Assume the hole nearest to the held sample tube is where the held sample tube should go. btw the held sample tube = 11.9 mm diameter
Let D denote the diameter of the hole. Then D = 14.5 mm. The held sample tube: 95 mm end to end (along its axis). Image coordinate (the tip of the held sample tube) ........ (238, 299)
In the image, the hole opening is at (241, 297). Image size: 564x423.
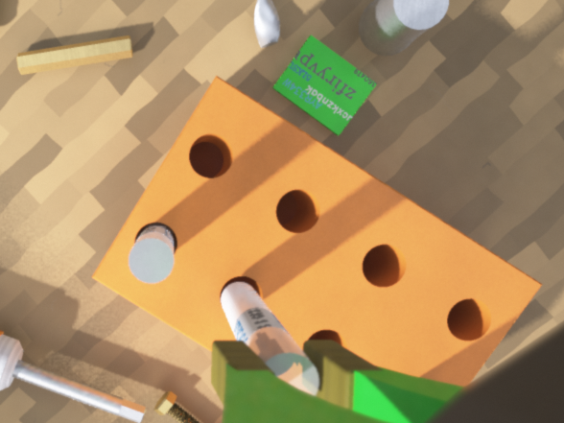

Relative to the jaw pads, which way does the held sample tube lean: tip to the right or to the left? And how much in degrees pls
Right, 4°

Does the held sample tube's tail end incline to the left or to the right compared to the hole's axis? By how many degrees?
0°

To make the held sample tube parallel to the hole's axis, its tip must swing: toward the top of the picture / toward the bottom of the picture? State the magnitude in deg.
0°
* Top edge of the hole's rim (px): (241, 276)
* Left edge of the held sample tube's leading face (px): (222, 299)
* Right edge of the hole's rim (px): (262, 297)
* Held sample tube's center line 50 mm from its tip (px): (258, 331)
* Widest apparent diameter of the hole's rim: 43 px
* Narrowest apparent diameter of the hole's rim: 42 px
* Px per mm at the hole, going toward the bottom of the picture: 2.9
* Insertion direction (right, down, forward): [0.05, -0.14, 0.99]
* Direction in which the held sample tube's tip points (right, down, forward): [0.04, -0.15, 0.99]

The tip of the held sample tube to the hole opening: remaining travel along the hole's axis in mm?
Unclear when looking along the axis: probably 0 to 18 mm. A side view would help.
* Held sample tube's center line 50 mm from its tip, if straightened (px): (257, 330)
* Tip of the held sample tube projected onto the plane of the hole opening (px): (237, 297)
